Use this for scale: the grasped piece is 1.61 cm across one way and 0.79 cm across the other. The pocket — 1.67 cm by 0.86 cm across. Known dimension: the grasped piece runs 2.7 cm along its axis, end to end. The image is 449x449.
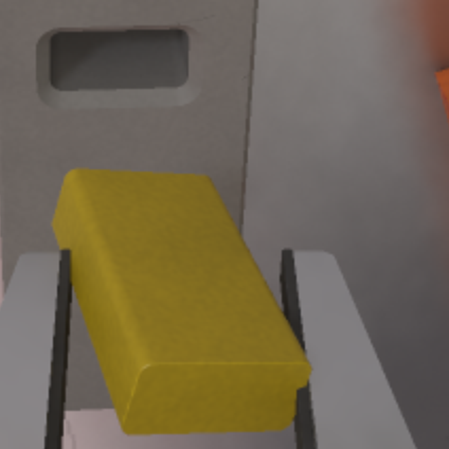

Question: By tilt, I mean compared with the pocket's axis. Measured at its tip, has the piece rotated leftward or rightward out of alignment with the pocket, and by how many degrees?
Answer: Leftward, 12°

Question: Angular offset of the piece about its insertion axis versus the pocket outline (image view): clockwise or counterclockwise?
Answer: clockwise

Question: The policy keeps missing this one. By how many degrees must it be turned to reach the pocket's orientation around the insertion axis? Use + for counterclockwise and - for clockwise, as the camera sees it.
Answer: 14°

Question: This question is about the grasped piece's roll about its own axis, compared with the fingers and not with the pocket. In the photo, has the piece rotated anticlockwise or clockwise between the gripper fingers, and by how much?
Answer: It has rotated 15° clockwise between the fingers.

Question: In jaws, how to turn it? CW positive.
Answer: -15°
